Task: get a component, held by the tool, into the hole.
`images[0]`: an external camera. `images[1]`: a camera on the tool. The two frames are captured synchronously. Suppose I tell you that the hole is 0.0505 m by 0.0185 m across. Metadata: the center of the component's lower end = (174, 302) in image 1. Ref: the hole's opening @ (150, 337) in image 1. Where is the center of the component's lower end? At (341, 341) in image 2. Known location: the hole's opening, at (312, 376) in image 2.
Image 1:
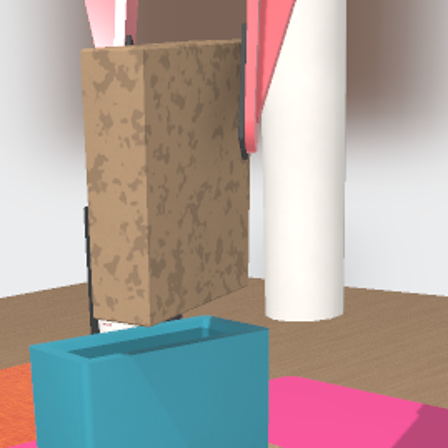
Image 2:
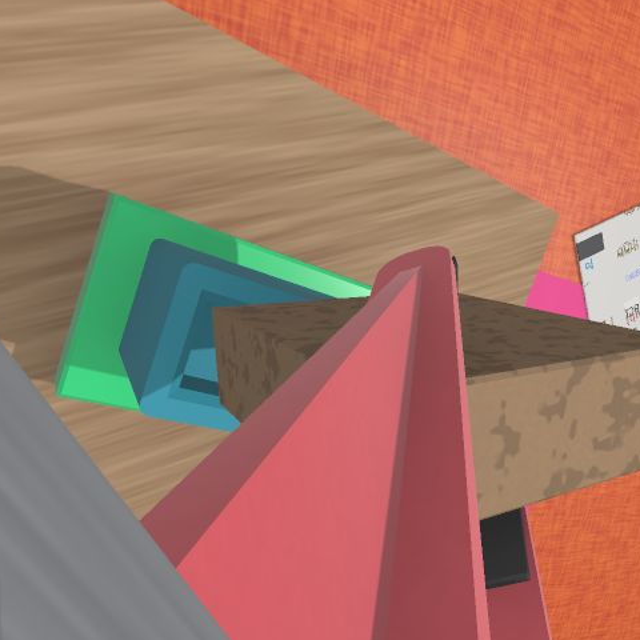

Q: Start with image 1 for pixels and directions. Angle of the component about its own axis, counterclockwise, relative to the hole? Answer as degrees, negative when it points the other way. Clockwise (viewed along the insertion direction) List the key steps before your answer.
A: Across its leading end, its midline runs from (149, 299) to (200, 305)
Matched to the hole, that would run from (157, 297) to (192, 308)
So it's rolled about 21° counterclockwise
Final answer: 21
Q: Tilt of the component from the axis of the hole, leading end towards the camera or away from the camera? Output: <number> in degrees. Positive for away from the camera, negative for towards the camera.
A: 4
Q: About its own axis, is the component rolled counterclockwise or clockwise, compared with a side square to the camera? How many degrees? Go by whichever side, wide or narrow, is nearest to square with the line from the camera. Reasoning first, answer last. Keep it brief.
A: Across its leading end, its midline runs from (149, 299) to (200, 305)
Square to the camera, that would run from (144, 303) to (204, 301)
So it's rolled about 33° clockwise
Final answer: clockwise, 33 degrees
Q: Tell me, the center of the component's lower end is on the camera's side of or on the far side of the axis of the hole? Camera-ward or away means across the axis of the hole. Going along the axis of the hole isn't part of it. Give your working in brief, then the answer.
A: Image 1: leading end at (174, 302), hole at (150, 337)
Image 2: leading end at (341, 341), hole at (312, 376)
Let g be the gap along the axis, d the offset away from image 1's camera, and s the offset to the right in image 1
s ≈ 7.0 mm
In image 1 it looks 9.1 mm out along the axis: 0.98 g + 0.2 d = 9.1
In image 2 it looks -9.1 mm across the axis (down is positive): 0.98 d - 0.19 s = -9.1
Solving: g = 10.9 mm, d = -7.9 mm
Final answer: camera's side
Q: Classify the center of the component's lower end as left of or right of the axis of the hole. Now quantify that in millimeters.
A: right, 7.0 mm
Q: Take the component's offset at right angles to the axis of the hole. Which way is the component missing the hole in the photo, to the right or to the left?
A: It's missing it to the right.
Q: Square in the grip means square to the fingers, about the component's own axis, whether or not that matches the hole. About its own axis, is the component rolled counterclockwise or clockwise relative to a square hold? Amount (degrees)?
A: clockwise, 24 degrees
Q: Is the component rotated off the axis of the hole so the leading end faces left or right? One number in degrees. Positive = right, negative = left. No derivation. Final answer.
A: -1
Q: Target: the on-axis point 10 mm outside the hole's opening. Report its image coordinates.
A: (149, 301)
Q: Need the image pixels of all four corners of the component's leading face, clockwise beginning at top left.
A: (97, 319), (196, 281), (245, 286), (149, 327)
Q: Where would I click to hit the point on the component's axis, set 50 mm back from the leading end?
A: (171, 105)
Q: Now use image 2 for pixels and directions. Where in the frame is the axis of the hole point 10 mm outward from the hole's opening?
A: (328, 389)
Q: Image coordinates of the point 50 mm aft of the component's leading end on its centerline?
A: (490, 404)
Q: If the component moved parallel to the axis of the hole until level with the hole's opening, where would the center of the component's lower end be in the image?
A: (322, 329)
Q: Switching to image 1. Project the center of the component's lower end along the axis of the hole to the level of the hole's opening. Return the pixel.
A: (175, 342)
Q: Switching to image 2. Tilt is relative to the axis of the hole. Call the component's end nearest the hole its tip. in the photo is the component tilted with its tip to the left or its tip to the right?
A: left
